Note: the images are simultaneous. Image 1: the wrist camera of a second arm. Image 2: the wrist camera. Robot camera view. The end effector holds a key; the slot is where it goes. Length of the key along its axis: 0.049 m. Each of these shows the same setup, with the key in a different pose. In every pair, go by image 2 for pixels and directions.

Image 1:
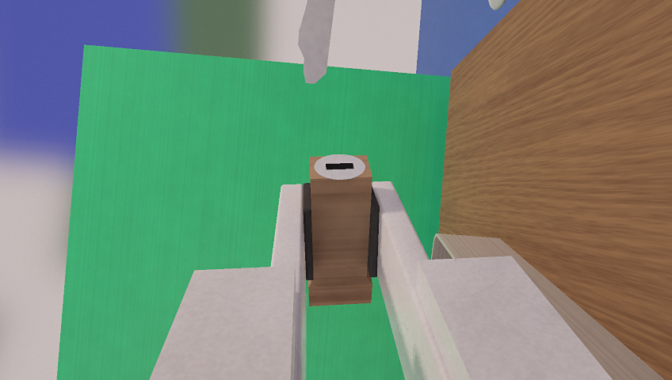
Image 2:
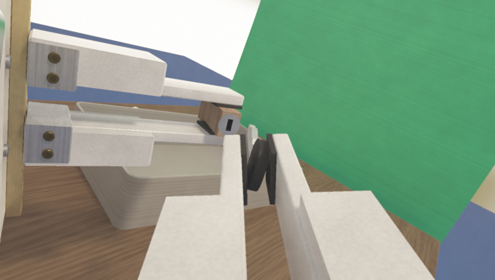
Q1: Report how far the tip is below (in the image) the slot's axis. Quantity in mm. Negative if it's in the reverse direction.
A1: -5
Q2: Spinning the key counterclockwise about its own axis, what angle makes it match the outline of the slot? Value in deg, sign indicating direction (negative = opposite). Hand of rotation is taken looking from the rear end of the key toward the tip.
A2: 1
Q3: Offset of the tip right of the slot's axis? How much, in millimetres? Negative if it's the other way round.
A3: 5
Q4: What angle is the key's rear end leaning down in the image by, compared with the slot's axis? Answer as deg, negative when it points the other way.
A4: 1
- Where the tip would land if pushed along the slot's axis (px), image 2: (237, 114)
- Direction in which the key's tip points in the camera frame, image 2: [-0.05, -0.40, 0.91]

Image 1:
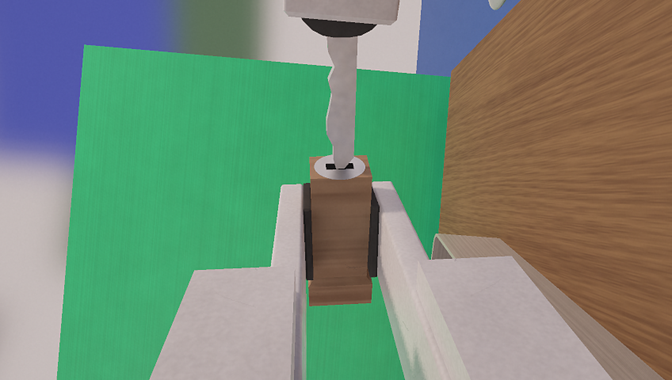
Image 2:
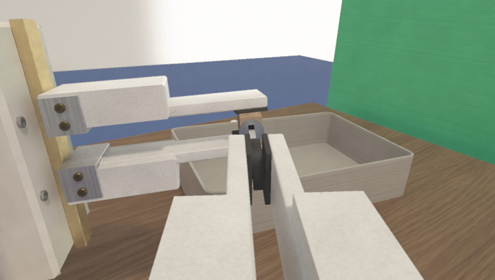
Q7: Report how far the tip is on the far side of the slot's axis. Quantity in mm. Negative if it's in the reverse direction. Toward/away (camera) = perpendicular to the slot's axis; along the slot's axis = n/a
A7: 0
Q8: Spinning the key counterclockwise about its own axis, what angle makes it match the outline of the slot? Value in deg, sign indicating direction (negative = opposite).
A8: 0
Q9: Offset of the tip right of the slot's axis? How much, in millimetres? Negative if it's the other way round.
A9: 0
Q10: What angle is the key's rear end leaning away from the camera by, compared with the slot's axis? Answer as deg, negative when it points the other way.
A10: 0
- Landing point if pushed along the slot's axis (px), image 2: (251, 131)
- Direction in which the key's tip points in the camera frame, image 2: [-0.05, -0.34, 0.94]

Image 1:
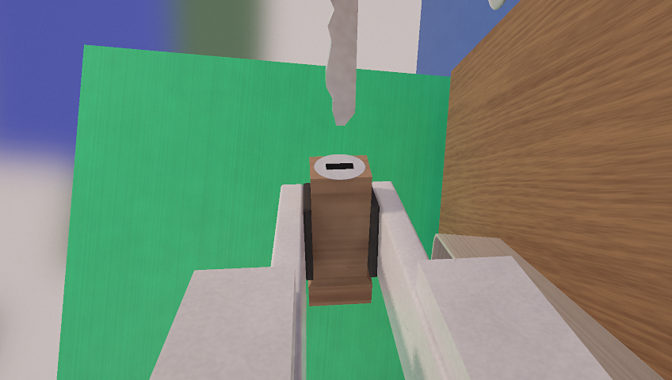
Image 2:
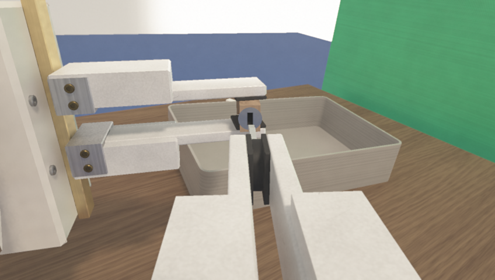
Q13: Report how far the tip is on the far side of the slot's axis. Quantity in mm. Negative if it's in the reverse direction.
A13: 0
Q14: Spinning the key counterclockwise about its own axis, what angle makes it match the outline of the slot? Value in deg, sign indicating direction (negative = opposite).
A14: 0
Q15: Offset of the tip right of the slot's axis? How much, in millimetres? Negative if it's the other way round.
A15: 0
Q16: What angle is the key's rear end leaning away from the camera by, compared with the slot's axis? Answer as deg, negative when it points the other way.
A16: 0
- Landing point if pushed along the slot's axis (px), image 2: (250, 118)
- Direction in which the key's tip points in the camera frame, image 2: [-0.05, -0.40, 0.91]

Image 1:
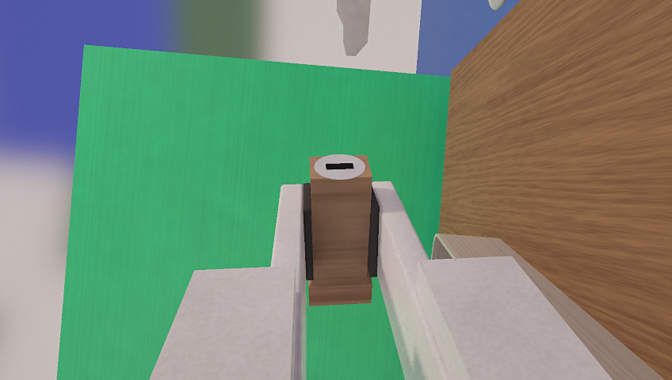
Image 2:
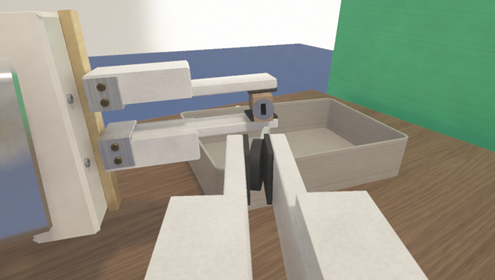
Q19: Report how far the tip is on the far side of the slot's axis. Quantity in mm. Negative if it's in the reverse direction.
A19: 2
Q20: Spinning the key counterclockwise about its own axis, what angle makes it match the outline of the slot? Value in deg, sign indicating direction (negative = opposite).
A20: 3
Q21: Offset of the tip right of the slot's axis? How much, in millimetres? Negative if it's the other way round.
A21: -1
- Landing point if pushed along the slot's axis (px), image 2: (262, 112)
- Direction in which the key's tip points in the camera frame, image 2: [0.14, -0.38, 0.91]
